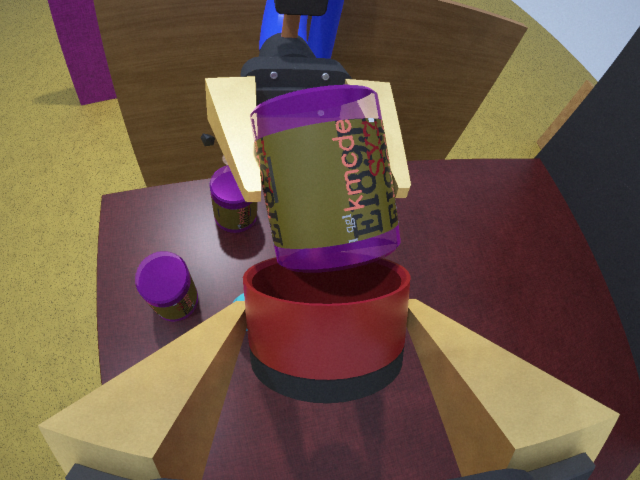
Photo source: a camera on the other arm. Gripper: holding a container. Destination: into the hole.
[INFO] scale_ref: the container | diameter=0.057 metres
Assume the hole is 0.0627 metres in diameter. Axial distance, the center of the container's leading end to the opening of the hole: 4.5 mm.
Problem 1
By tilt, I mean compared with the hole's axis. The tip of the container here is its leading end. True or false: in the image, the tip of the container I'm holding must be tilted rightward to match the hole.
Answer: False
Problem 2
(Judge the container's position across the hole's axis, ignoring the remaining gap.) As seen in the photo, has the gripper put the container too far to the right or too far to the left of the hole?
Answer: It has put it too far to the right.
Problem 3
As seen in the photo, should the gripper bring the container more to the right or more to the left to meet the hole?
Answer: It should bring it more to the left.
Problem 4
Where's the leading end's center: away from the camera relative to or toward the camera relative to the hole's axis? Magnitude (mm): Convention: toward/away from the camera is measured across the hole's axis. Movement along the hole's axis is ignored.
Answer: Away, 15.6 mm
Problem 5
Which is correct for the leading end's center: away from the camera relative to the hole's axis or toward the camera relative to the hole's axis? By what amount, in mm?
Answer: Away, 15.6 mm
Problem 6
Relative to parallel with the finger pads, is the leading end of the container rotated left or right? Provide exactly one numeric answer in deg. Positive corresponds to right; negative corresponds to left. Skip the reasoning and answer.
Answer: 9
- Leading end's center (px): (339, 252)
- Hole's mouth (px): (326, 272)
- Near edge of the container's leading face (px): (340, 270)
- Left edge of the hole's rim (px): (253, 271)
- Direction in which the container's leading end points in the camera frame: [0.17, 0.96, 0.21]
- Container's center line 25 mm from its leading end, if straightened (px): (339, 198)
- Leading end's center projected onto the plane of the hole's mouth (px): (339, 262)
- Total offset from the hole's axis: 16.5 mm
